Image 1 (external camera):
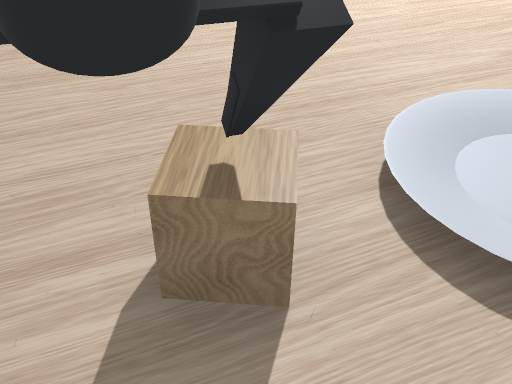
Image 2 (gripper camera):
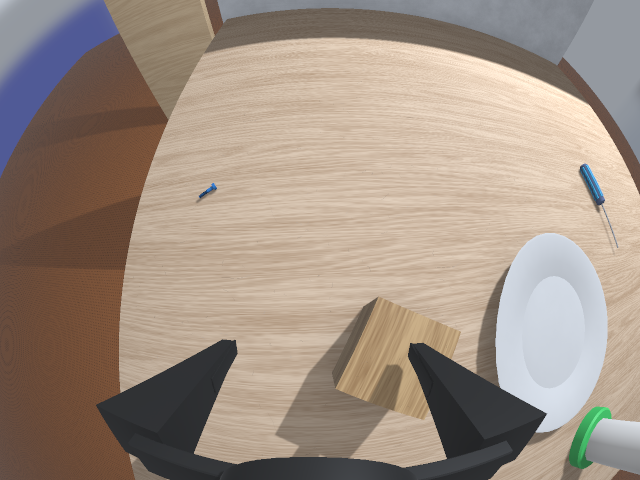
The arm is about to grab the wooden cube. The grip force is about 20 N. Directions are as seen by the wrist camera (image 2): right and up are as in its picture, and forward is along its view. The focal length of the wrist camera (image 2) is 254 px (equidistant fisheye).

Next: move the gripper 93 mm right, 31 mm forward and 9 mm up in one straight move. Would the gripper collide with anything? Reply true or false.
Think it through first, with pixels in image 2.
Path of the gripper's tip: [322, 352] to [453, 311]
Height above the table: 72 mm to 45 mm
After 34 mm, a finger hits the wooden cube at [449, 338].
Answer: true
